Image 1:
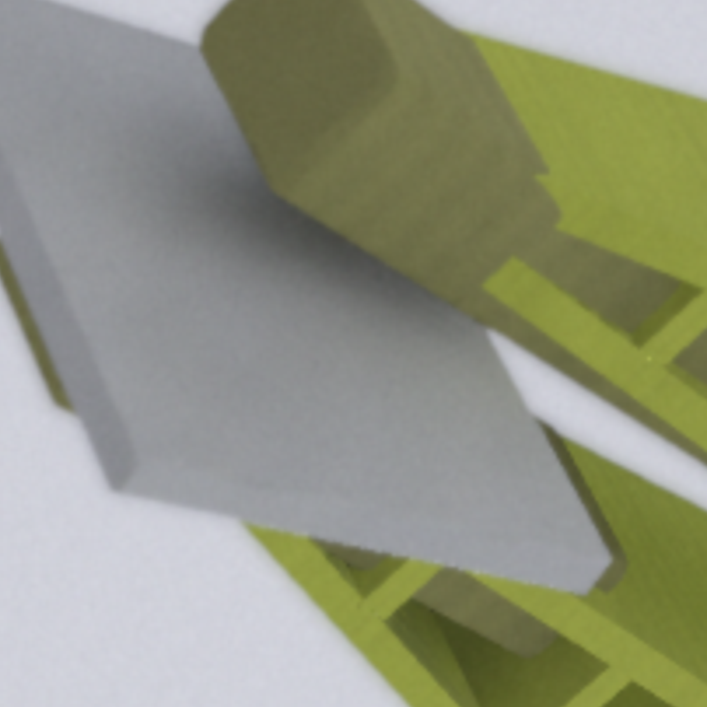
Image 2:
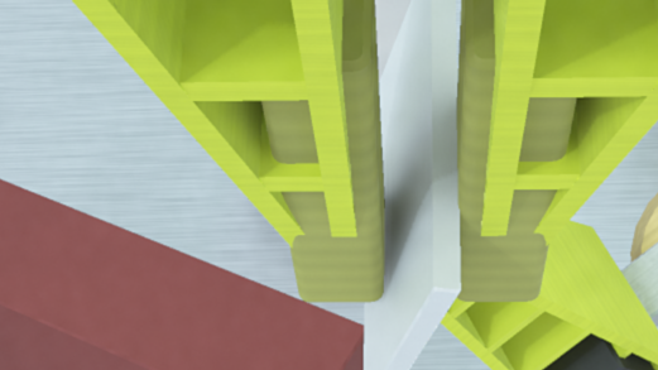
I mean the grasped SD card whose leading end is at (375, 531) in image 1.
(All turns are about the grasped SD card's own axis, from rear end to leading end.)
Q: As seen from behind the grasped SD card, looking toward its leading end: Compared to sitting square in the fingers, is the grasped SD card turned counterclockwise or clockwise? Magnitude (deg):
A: 15° clockwise
